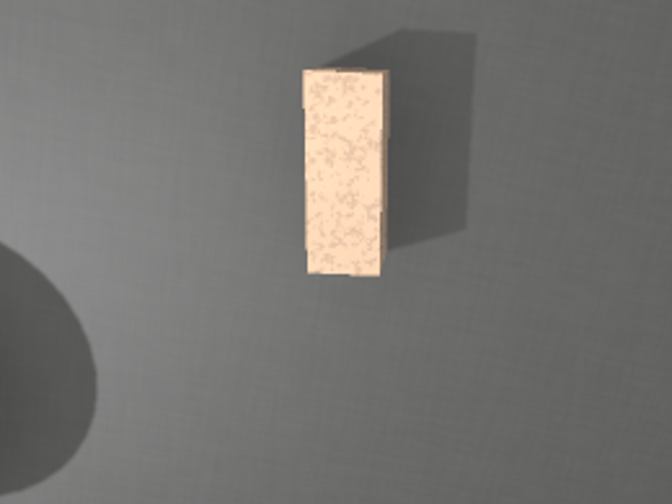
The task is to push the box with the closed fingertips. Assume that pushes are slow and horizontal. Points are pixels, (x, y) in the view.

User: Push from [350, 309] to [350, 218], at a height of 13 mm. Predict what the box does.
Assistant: It slides along with almost no turn.
